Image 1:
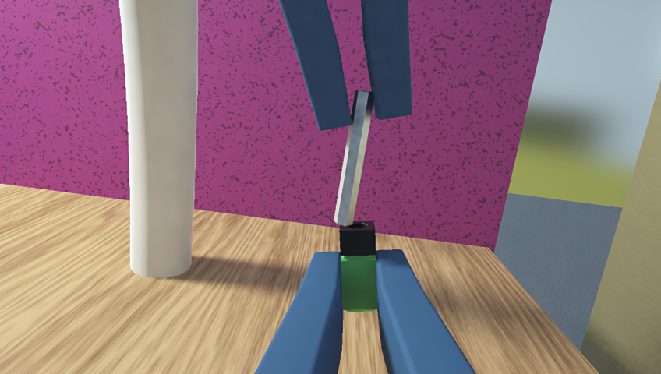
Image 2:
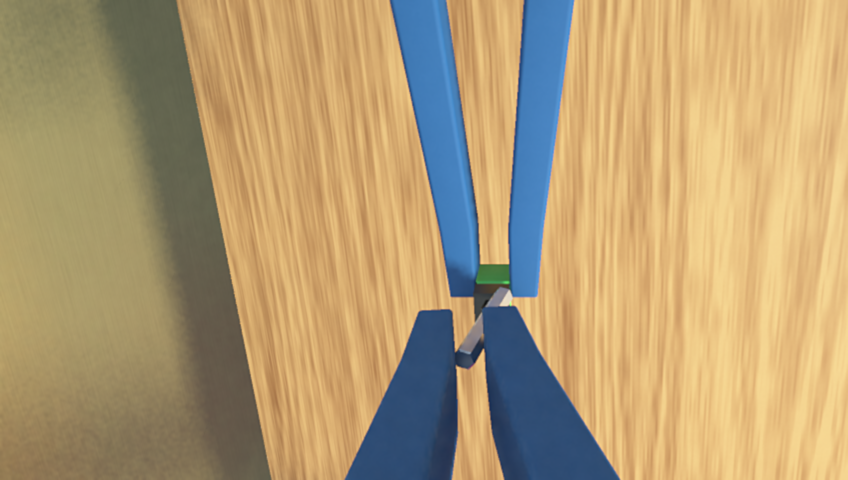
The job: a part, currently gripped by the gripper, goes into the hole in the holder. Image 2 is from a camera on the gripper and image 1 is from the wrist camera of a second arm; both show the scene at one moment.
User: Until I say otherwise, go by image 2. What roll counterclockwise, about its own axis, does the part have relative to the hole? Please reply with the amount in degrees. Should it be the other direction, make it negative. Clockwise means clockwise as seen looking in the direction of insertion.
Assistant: -11
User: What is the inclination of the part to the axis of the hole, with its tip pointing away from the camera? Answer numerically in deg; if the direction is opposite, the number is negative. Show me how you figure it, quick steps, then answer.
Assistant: Tip at [503, 295]
30 mm back along its center line: [469, 350]
If it were straight, that would be at [497, 352]
The difference has a component of 3.9 px away from the camera
At about 4.16 px/mm, that's 3.9 / 4.16 = 0.9 mm
Its tail end leans asin(0.9 / 30) = 2° that way, so its tip points toward the camera
So: -2
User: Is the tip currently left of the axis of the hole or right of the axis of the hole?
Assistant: right
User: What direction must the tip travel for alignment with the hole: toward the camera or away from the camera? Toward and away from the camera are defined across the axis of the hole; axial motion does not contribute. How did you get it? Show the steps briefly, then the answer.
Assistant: Image 2: tip at [503, 295], hole at [491, 308]
Image 1: tip at [343, 223], hole at [357, 225]
Let g be the gap along the axis, d the offset away from image 2's camera, and s the offset to the right in image 2
s ≈ 2.8 mm
In image 2 it looks -3.9 mm out along the axis: 0.43 g + 0.9 d - 0.02 s = -3.9
In image 1 it looks 0.7 mm out along the axis: 0.95 g + 0.3 d + 0.05 s = 0.7
Solving: g = 2.3 mm, d = -5.4 mm
So: away
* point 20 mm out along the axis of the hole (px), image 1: [354, 152]
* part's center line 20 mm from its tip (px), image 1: [355, 147]
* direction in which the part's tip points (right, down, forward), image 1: [-0.15, 0.97, 0.21]
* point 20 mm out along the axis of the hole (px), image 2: [485, 344]
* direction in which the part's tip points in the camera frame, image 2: [0.37, -0.30, 0.88]
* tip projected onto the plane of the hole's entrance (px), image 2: [504, 291]
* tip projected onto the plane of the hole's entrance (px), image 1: [343, 231]
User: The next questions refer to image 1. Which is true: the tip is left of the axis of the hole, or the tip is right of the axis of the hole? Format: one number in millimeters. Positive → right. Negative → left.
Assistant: -3.7
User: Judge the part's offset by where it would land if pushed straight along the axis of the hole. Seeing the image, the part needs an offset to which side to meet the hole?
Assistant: The right
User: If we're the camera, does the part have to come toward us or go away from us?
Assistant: away from us
